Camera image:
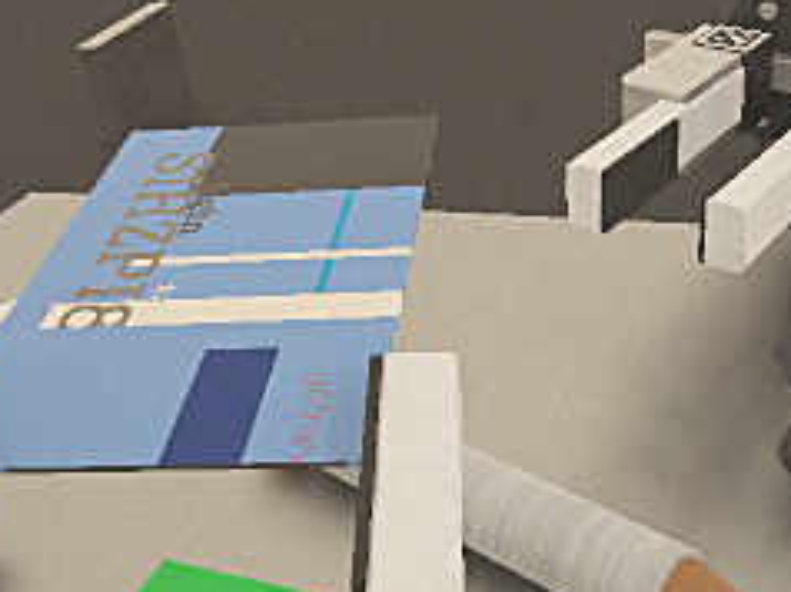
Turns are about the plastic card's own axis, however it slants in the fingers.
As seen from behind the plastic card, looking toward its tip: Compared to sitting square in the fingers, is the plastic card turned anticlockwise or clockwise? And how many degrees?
anticlockwise, 6°
